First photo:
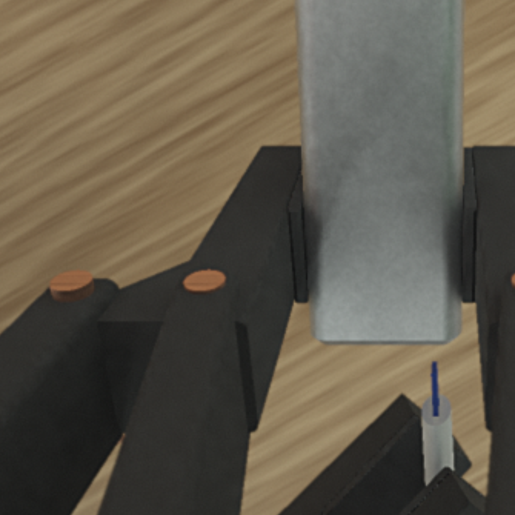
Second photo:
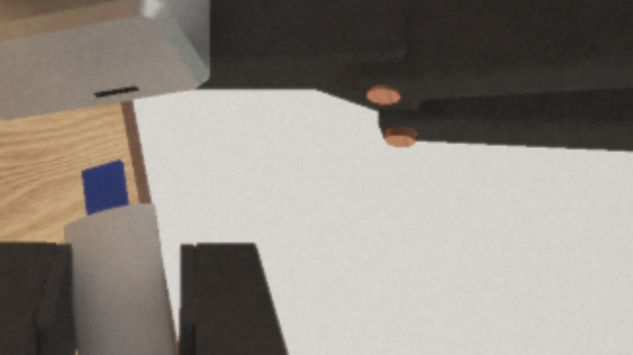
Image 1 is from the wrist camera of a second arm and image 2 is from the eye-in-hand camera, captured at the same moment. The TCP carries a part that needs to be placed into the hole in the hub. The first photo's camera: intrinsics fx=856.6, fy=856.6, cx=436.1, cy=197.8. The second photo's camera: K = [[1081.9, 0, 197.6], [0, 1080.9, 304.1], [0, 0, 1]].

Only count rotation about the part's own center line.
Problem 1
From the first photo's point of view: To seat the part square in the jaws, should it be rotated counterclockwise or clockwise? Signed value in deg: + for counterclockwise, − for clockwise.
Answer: 20.8
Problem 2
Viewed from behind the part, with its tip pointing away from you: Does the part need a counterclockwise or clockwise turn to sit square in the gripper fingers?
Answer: Clockwise
